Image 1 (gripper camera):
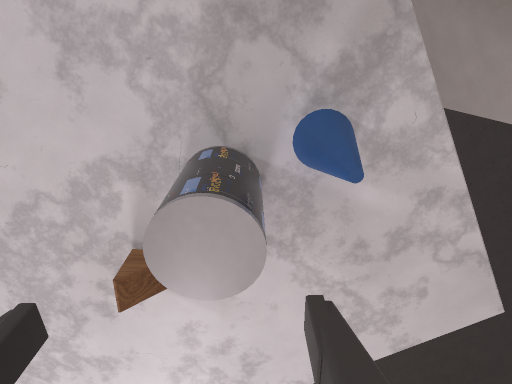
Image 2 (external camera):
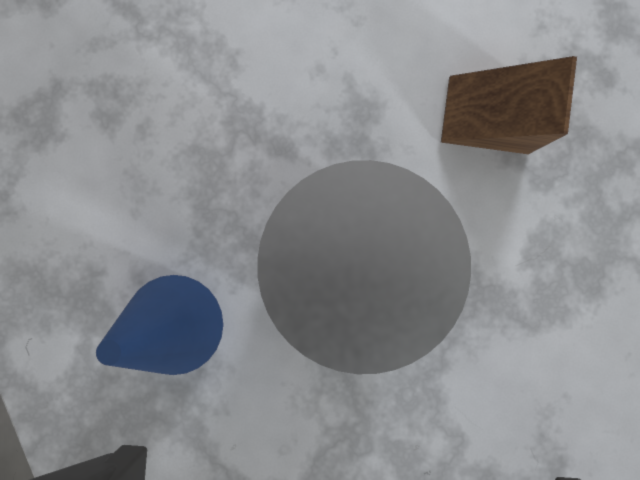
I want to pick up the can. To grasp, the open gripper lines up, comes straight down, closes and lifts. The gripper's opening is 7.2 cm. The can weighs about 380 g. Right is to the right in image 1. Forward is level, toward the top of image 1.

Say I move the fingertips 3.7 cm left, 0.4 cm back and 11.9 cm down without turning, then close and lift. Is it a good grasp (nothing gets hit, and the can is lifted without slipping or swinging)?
No.

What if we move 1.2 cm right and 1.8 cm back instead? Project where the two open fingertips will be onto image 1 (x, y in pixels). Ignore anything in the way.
(99, 365) and (338, 358)

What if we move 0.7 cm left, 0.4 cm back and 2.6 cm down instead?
(72, 273) and (273, 267)
